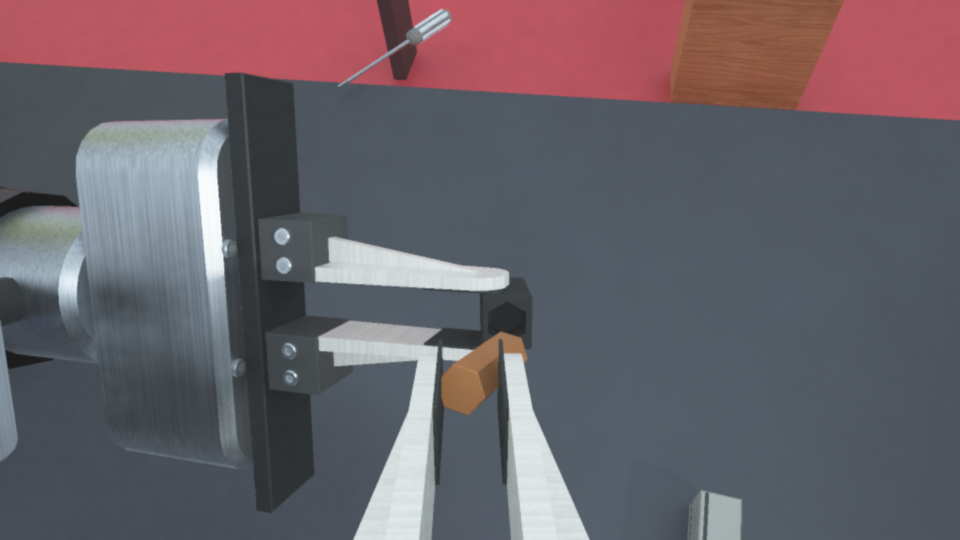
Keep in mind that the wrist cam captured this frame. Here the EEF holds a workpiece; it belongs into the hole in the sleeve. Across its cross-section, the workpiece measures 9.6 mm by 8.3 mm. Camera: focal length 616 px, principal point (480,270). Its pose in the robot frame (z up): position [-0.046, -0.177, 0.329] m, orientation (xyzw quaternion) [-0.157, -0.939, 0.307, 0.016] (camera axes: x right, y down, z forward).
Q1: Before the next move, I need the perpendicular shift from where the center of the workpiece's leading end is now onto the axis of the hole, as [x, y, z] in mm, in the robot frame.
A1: [-1.4, -0.2, 0.6]

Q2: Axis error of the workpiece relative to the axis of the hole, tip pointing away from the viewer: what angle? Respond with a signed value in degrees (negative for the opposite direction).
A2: 8

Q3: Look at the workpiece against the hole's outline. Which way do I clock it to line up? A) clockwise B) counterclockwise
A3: A

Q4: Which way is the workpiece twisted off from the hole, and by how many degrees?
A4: Counterclockwise, 18°

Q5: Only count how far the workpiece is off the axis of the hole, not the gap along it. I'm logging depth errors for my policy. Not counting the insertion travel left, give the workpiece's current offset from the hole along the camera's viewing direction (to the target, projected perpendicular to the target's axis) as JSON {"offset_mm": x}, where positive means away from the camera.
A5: {"offset_mm": 1}

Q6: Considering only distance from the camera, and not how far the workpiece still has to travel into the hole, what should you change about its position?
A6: Move it closer to the camera

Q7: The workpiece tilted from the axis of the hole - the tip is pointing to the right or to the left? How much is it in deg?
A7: 19° right

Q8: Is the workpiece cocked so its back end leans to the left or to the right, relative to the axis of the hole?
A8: Left

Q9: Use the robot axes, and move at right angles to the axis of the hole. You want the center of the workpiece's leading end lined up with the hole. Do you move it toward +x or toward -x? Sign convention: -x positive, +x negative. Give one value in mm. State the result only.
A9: 1

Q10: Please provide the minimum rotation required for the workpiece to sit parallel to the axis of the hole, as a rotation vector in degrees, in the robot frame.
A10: [-9, -12, 15]

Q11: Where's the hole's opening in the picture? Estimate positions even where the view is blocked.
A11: (507,322)

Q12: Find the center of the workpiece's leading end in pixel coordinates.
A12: (507,352)

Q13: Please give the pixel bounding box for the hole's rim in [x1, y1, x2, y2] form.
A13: [488, 302, 526, 342]

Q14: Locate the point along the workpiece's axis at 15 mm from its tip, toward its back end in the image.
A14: (484,370)

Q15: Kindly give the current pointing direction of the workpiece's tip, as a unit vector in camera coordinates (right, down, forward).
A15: [0.34, -0.11, 0.93]

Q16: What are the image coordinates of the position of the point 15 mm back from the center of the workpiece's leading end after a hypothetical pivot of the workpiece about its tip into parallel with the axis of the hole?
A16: (511,376)

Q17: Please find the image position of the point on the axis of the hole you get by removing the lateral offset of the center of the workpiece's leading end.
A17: (512,348)

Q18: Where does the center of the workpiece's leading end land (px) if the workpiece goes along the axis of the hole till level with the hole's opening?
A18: (502,326)

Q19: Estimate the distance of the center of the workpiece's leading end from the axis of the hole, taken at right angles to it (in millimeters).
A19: 2
